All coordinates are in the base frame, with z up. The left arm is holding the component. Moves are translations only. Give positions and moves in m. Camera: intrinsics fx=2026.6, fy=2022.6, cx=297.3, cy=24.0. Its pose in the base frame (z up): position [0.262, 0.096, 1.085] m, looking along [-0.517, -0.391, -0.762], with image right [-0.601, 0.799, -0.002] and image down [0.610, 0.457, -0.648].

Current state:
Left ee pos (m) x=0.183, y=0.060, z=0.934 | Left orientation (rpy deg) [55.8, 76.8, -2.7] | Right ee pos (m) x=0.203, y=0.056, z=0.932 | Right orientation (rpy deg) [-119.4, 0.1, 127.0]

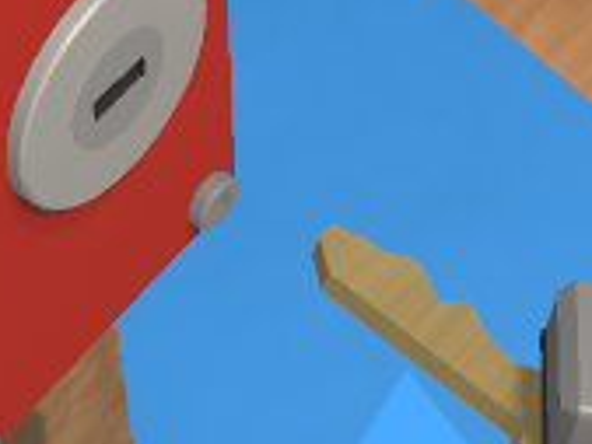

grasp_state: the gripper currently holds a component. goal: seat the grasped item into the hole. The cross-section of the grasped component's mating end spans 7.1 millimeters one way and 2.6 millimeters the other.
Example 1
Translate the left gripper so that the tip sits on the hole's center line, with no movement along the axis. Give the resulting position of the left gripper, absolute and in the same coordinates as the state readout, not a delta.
x=0.180, y=0.060, z=0.933
